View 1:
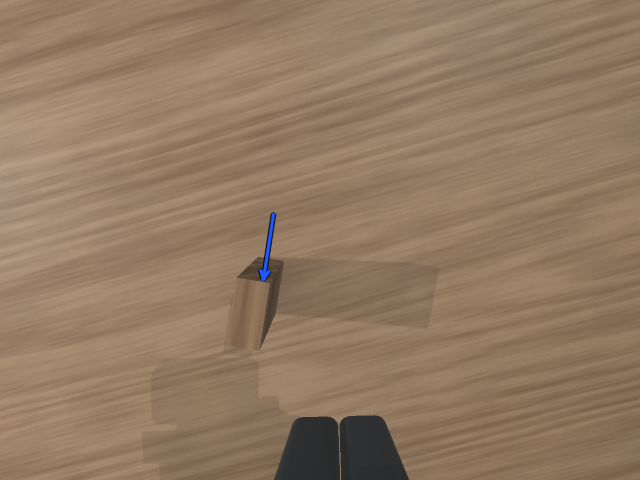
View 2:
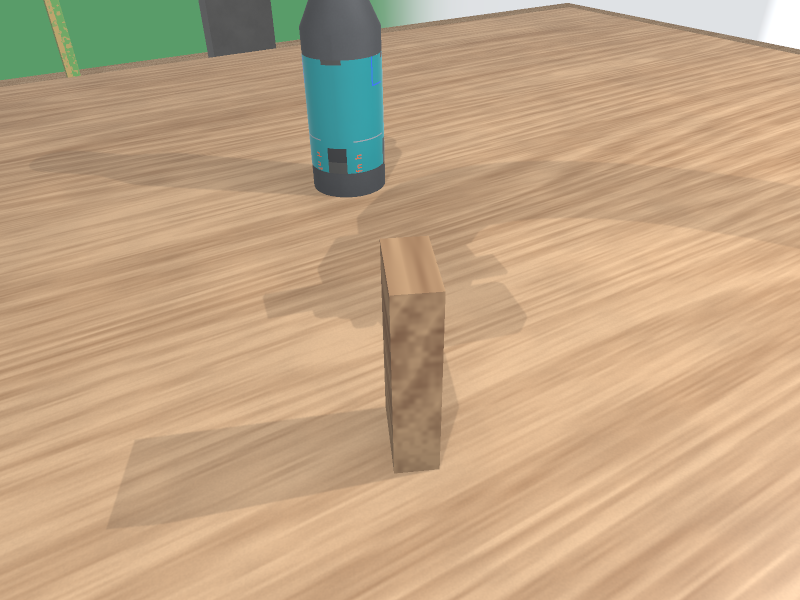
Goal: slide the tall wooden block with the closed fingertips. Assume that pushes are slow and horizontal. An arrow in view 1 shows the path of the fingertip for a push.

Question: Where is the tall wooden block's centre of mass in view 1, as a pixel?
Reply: (258, 297)
